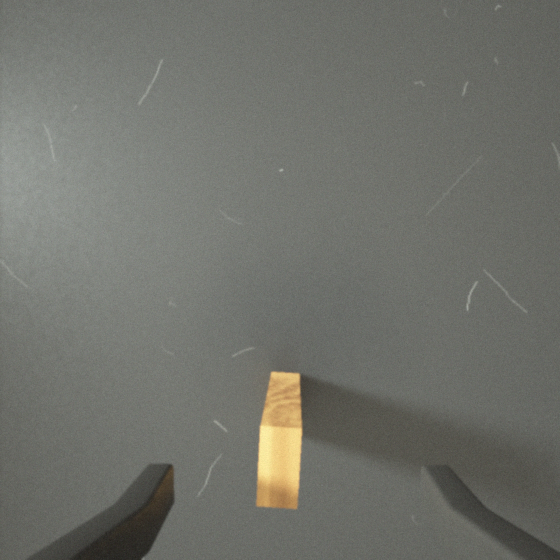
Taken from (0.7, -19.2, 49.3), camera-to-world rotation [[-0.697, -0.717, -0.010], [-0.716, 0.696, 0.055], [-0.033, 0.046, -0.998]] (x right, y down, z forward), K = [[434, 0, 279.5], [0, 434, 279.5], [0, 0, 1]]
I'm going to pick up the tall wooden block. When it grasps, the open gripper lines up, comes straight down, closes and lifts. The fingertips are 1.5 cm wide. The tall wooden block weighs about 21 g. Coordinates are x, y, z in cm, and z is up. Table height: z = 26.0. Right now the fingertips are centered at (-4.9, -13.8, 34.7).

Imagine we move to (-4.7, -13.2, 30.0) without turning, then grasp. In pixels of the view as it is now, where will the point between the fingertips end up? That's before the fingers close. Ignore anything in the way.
(283, 437)

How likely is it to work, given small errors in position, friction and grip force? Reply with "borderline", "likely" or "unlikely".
likely
